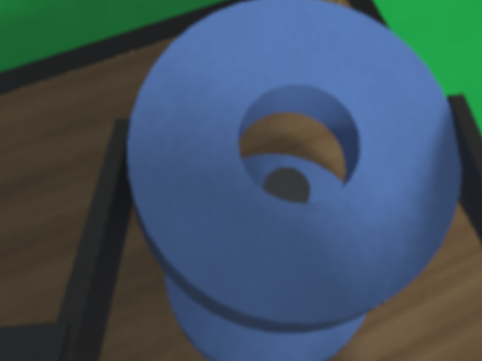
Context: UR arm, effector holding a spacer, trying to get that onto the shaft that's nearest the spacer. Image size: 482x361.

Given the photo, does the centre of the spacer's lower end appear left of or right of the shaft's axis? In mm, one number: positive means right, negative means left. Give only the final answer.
-0.4
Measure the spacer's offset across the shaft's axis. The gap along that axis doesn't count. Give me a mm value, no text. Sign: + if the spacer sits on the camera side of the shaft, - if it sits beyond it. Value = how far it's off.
1.4
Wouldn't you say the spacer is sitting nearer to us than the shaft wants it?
Yes
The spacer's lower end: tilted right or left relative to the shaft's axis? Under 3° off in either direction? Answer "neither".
left
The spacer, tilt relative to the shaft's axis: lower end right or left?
left
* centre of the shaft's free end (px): (286, 189)
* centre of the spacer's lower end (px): (289, 165)
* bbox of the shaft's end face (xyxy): [262, 166, 310, 213]
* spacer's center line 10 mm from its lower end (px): (298, 145)
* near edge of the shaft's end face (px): (281, 213)
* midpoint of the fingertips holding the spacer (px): (292, 129)
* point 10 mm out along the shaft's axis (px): (290, 171)
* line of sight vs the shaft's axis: 18.7°
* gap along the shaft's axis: 16.5 mm
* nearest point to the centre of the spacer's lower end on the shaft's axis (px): (293, 158)
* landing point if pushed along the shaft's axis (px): (282, 196)
